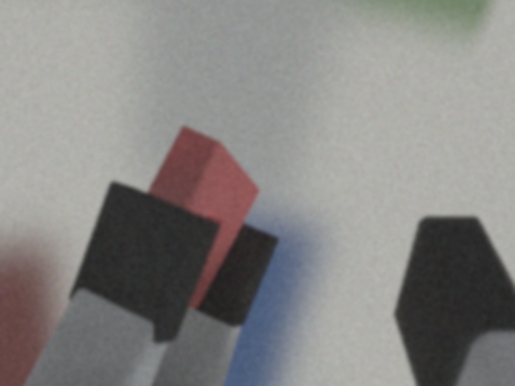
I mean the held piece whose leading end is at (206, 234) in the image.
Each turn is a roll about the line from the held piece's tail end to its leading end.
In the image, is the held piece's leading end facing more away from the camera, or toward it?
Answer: Toward
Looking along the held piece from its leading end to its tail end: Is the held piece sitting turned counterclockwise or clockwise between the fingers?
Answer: Clockwise
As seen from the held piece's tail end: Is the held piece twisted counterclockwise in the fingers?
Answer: Yes
